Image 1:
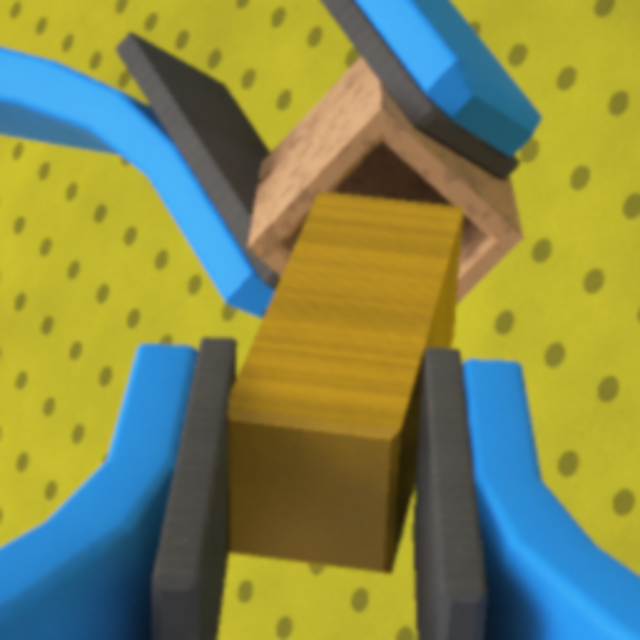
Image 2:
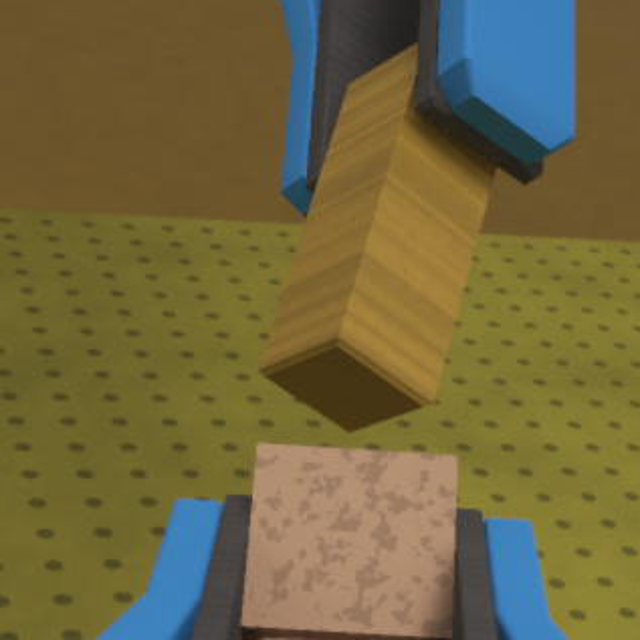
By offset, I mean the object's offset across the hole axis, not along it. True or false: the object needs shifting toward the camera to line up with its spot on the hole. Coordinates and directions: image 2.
False
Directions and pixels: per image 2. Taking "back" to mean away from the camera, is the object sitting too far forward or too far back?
too far forward
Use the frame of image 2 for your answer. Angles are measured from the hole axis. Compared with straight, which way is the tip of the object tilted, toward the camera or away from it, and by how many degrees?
Away from the camera, 3°
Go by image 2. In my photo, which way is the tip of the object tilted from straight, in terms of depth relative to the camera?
Away from the camera
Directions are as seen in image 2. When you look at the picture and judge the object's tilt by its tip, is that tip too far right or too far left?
The tip is too far left.
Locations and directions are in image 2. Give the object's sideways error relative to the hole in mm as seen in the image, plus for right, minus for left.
-1.4 mm
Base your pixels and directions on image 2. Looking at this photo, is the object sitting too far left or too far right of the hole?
It's sitting too far left.
